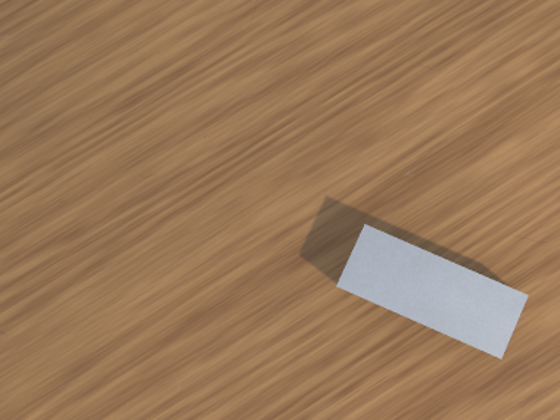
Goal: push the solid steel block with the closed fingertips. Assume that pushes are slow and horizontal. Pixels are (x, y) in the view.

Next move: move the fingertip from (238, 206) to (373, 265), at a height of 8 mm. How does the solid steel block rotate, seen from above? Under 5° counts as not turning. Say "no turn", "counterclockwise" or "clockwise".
no turn
